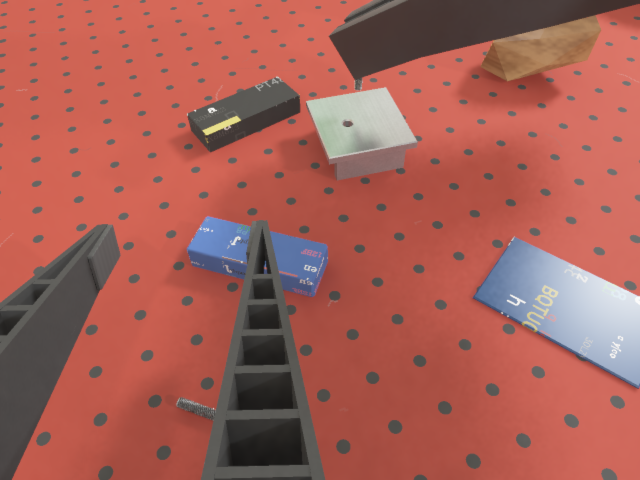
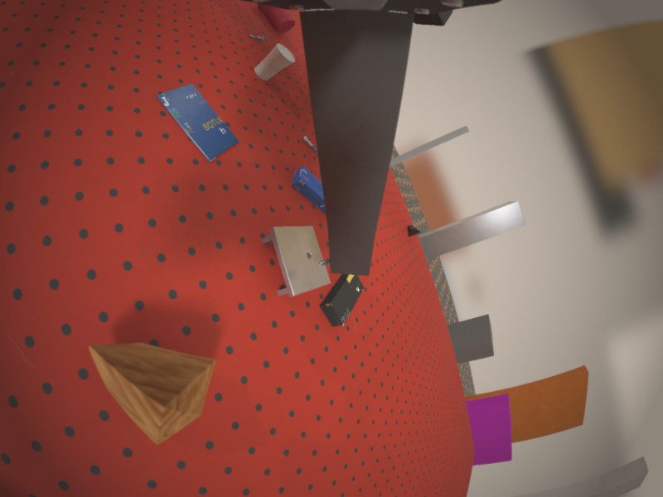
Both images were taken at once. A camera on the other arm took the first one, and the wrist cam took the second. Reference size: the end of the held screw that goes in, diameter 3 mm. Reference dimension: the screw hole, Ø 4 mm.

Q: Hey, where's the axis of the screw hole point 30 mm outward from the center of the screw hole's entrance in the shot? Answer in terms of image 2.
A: (354, 237)
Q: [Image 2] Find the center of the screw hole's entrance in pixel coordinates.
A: (309, 255)
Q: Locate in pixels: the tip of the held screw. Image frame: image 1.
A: (358, 88)
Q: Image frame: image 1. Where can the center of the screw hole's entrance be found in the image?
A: (347, 122)
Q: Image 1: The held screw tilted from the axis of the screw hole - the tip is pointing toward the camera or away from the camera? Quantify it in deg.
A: Can't tell exactly from this view: probably between 29 degrees toward and 7 degrees away. I'd look again from closer, or from another side.
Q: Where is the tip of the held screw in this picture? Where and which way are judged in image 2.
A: (320, 263)
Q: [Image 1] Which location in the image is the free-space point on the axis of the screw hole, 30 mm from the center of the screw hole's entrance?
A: (349, 52)
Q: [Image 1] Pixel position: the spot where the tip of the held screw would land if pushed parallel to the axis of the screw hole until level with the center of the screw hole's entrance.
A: (357, 109)
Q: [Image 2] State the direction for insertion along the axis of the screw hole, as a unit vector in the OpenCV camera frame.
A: [-0.80, 0.31, 0.52]
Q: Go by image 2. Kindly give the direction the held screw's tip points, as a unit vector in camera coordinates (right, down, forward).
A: [-0.78, 0.28, 0.56]
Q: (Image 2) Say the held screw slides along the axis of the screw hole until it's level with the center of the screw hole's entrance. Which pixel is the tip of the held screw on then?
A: (306, 268)
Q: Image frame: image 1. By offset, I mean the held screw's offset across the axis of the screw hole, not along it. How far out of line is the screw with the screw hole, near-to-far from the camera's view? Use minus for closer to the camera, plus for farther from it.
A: +8.5 mm
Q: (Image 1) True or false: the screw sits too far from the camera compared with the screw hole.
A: True
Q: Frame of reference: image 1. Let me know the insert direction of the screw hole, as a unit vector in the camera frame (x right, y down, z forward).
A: [0.02, 0.64, 0.77]
